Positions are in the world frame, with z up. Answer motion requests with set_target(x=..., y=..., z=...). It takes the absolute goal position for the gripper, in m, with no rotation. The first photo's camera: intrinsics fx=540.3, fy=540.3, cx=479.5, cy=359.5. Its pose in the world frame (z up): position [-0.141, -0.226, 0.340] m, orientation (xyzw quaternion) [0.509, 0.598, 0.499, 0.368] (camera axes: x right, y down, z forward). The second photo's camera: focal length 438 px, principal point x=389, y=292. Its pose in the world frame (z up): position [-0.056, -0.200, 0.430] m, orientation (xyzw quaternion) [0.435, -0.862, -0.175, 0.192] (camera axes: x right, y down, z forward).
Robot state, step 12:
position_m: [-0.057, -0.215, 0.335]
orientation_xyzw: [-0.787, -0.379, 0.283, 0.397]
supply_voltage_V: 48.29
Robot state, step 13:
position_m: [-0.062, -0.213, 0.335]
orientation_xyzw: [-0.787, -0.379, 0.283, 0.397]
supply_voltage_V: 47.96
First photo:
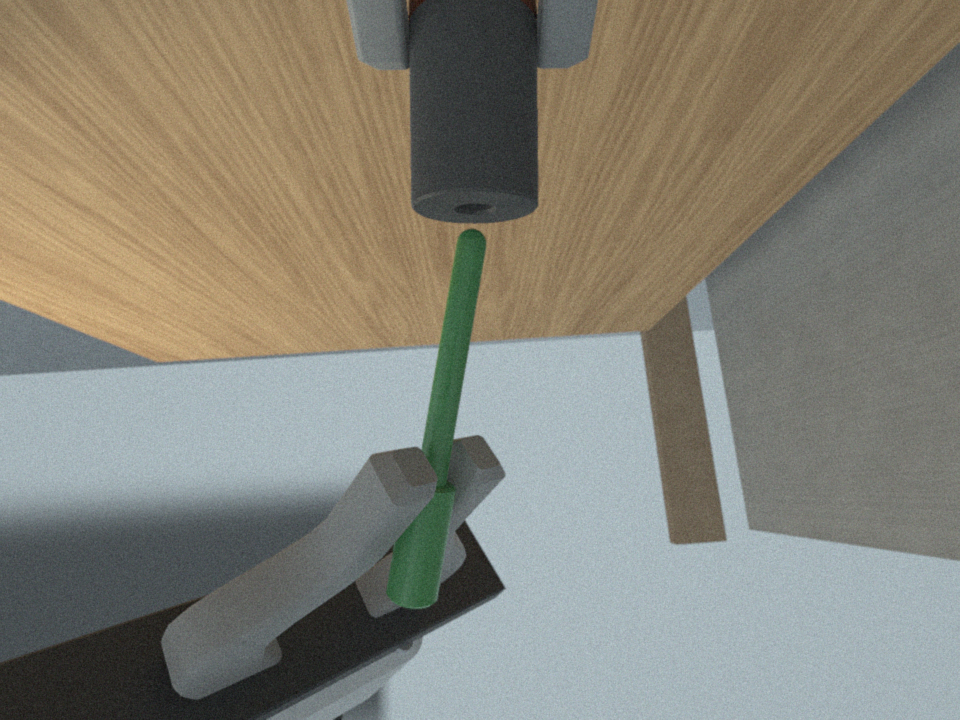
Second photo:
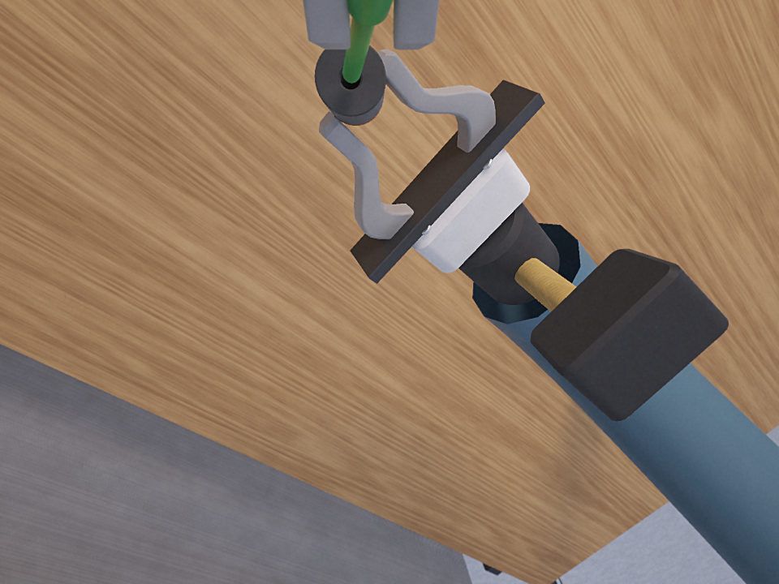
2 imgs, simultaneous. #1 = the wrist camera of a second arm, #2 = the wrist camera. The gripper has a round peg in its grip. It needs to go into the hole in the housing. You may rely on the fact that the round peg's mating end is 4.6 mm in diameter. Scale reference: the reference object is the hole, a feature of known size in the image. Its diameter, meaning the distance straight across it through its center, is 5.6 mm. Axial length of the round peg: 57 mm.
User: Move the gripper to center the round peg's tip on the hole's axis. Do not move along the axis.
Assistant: set_target(x=-0.062, y=-0.213, z=0.335)
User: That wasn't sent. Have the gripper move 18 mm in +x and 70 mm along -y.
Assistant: set_target(x=-0.044, y=-0.283, z=0.335)
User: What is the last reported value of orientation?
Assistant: [-0.787, -0.379, 0.283, 0.397]
